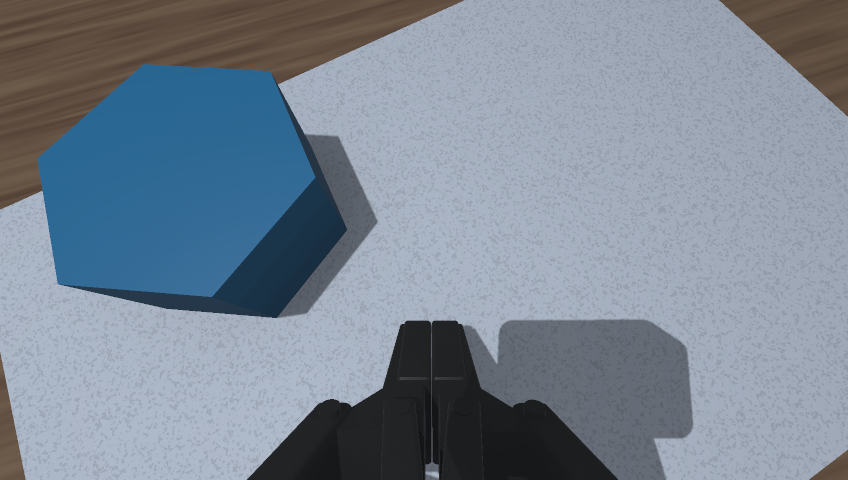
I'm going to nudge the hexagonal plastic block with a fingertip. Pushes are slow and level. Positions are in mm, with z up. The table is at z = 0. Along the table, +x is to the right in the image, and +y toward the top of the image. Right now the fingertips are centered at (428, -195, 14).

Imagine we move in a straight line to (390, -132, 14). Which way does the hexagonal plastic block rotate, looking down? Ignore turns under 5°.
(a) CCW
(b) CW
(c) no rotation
a

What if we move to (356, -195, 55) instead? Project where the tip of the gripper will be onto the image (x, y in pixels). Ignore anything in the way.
(111, 351)

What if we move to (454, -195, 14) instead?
(508, 356)

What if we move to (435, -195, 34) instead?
(453, 354)
